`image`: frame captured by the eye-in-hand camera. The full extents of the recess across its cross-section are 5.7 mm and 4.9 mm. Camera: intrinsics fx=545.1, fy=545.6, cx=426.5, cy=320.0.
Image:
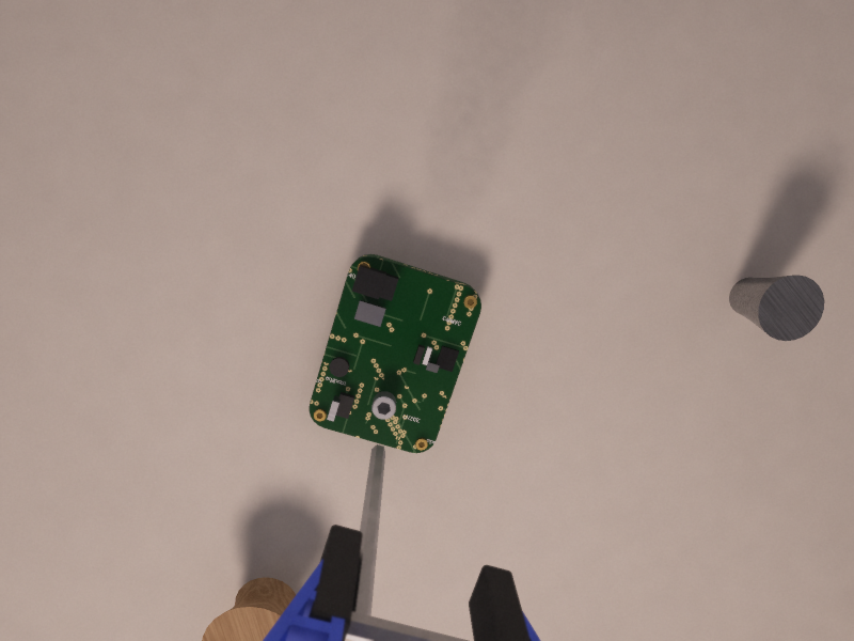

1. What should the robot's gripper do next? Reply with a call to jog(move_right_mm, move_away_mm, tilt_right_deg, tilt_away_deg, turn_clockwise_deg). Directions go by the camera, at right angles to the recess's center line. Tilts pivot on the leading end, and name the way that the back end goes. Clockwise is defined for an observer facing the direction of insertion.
jog(0.1, 0.0, 0, 0, 0)
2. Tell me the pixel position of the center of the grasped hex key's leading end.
[378, 450]
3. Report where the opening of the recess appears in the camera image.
[383, 408]
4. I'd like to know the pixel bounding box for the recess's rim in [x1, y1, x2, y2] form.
[377, 402, 390, 414]
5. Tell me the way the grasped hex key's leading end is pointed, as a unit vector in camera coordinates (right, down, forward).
[-0.03, -0.21, 0.98]
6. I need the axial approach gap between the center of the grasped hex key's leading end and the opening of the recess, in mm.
37.4
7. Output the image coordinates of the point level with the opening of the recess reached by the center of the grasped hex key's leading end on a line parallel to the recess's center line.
[383, 408]
